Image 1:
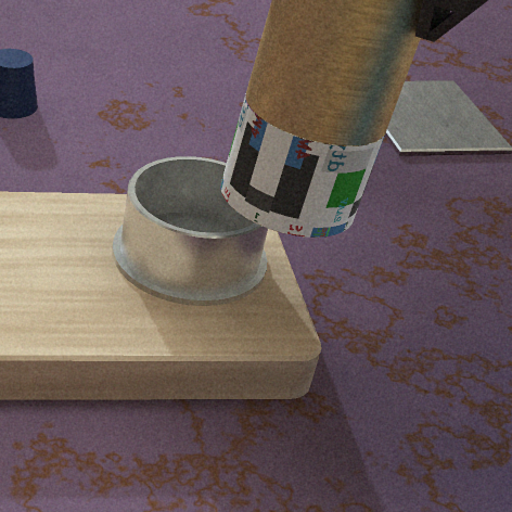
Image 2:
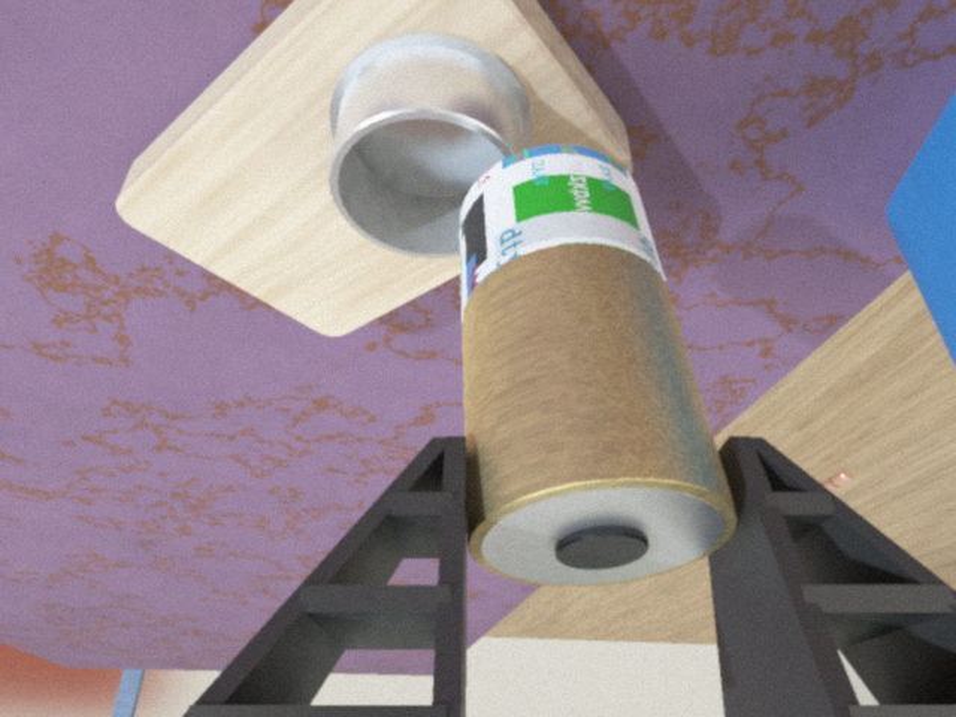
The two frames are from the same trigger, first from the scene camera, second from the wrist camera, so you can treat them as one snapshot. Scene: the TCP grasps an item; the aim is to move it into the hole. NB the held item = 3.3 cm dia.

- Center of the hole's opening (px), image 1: [200, 194]
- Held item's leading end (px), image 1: [286, 201]
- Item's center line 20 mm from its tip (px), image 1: [310, 127]
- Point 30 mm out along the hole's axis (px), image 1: [219, 88]
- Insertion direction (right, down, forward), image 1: [-0.08, 0.76, 0.64]
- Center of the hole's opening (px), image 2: [428, 194]
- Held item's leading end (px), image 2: [549, 222]
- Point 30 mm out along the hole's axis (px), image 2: [420, 322]
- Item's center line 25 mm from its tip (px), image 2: [565, 325]
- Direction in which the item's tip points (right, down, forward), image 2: [-0.04, -0.78, 0.62]
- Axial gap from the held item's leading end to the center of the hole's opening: 8 mm
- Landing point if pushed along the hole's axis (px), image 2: [547, 193]
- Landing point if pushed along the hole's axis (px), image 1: [280, 227]
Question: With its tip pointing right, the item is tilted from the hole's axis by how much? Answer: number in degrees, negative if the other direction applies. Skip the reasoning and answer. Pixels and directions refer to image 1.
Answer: -4
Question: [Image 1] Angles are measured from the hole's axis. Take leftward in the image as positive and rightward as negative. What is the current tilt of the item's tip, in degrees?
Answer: 4°
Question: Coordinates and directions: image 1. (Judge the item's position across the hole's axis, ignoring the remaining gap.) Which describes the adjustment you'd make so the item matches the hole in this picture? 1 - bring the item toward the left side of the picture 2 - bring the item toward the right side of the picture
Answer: 1
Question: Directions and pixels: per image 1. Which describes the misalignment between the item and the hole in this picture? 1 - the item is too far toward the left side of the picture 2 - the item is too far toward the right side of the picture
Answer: 2
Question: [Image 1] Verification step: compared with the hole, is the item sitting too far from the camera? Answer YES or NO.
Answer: NO
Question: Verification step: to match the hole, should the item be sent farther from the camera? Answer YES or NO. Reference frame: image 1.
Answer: YES
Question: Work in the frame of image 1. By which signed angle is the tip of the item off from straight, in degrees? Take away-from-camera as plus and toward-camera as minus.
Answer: -5°
